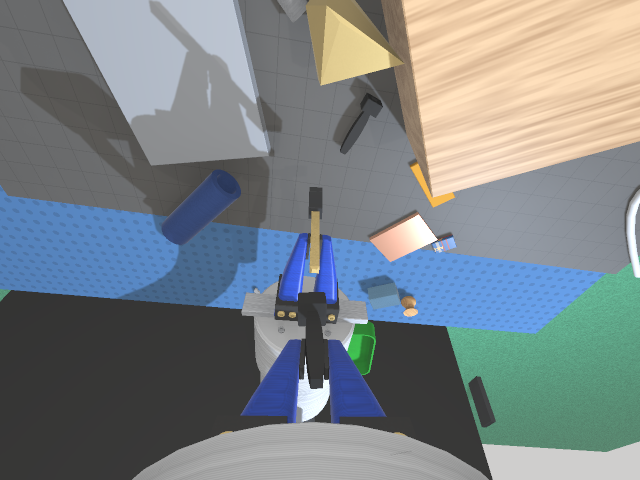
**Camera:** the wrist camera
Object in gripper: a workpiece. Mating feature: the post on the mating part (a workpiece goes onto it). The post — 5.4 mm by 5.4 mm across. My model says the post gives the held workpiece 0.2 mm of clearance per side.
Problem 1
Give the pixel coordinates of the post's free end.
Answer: [314, 271]
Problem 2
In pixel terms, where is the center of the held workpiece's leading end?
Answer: [311, 303]
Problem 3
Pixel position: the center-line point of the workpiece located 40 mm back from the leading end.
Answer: [315, 366]
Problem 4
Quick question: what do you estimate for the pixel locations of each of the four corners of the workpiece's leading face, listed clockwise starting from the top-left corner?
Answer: [298, 291], [325, 291], [324, 313], [298, 314]
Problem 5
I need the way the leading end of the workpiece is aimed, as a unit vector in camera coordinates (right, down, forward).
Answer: [-0.06, -0.43, 0.90]
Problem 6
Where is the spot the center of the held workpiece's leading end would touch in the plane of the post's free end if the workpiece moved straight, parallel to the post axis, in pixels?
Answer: [312, 270]
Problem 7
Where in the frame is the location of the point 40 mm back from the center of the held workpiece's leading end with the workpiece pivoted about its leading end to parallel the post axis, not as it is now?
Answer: [309, 381]
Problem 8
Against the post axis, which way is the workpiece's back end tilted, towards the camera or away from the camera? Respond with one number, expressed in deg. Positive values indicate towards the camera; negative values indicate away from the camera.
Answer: 13
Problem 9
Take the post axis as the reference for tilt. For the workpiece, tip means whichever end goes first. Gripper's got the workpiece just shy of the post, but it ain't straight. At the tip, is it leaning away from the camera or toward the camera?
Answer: Away
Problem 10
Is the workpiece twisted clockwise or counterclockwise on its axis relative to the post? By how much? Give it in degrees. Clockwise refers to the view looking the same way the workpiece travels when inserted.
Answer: Counterclockwise, 1 degree
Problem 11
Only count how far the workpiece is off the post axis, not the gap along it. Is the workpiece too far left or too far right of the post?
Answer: left
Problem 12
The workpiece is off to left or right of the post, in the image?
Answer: Left
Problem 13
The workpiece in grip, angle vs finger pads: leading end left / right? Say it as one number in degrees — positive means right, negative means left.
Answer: -3
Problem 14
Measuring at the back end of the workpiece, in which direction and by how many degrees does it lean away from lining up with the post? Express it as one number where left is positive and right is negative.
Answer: -3°
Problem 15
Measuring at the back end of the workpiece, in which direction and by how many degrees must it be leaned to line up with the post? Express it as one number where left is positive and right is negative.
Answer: +3°
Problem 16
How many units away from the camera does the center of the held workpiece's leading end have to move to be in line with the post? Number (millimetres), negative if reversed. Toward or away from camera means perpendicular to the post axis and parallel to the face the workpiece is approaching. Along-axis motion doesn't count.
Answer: 0.5
